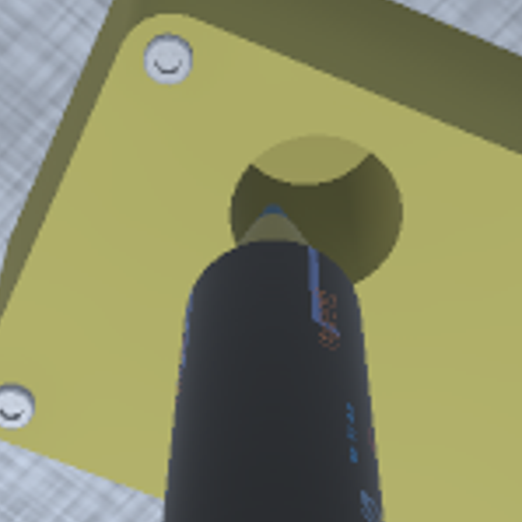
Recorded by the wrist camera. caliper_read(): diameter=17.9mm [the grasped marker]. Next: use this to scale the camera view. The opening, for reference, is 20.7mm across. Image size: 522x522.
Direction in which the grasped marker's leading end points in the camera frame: [0.00, -0.33, 0.94]
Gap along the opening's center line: 3 mm

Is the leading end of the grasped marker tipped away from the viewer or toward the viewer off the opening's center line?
Away
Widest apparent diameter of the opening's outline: 173 px
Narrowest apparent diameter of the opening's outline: 157 px
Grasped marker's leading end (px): (273, 211)

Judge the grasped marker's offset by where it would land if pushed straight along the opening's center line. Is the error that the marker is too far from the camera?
No

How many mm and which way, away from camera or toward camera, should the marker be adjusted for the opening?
2 mm away from the camera.

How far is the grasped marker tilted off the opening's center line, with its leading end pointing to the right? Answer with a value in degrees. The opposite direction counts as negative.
1

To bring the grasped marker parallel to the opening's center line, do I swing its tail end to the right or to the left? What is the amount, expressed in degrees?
Right, 1°
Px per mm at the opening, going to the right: 8.4
